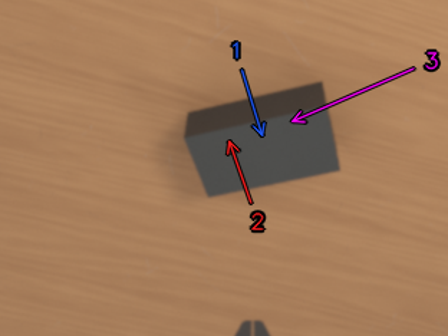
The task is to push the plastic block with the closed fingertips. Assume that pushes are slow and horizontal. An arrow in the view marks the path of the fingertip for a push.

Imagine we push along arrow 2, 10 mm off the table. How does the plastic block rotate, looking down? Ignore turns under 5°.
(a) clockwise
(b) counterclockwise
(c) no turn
a
